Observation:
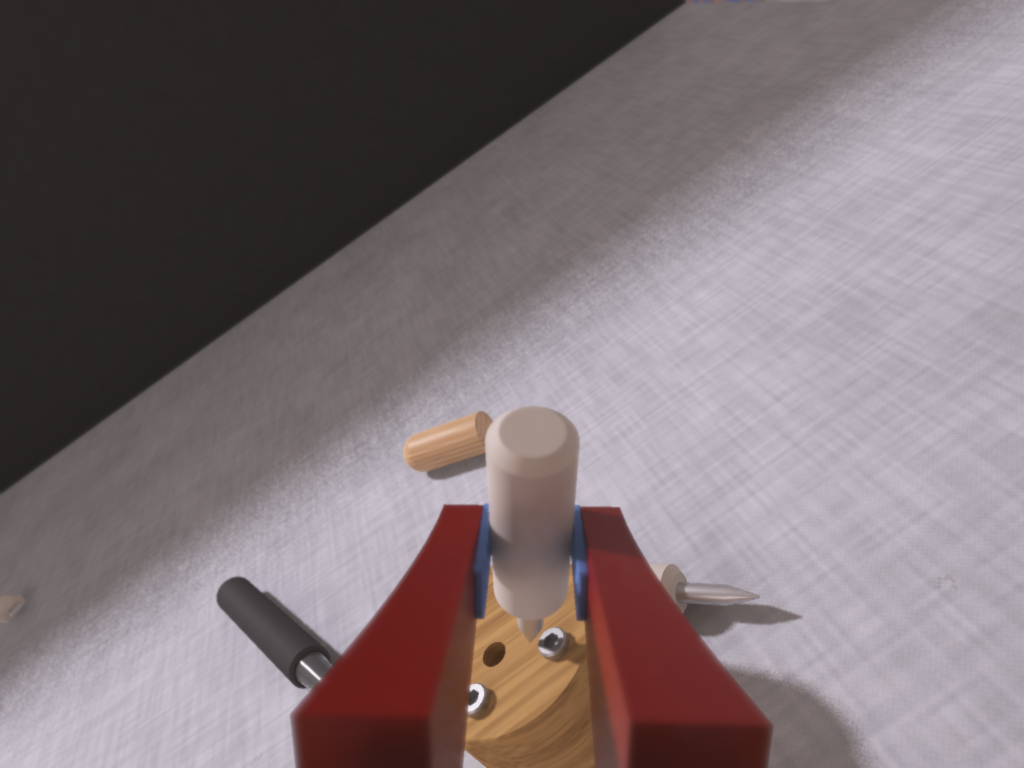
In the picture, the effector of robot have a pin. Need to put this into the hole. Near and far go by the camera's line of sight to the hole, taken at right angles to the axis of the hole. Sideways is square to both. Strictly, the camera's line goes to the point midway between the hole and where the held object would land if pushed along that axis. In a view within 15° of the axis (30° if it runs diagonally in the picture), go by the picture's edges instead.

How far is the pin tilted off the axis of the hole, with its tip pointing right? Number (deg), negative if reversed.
-18

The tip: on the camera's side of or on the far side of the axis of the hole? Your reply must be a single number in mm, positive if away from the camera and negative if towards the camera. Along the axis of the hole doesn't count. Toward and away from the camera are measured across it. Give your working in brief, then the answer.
Tip at [530, 641], hole at [494, 654]
Gap along the axis ≈ 2.2 mm
Pushed straight in, it lands at [535, 646]
Its miss has a component of 25.8 px towards the camera
Scale that way ≈ 3.49 px/mm
Offset = 25.8 / 3.49 = 7.4 mm
Final answer: -7.4

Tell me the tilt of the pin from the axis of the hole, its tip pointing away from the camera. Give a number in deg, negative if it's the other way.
26
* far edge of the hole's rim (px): [487, 647]
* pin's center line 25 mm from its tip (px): [530, 577]
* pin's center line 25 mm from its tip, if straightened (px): [464, 573]
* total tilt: 31 degrees
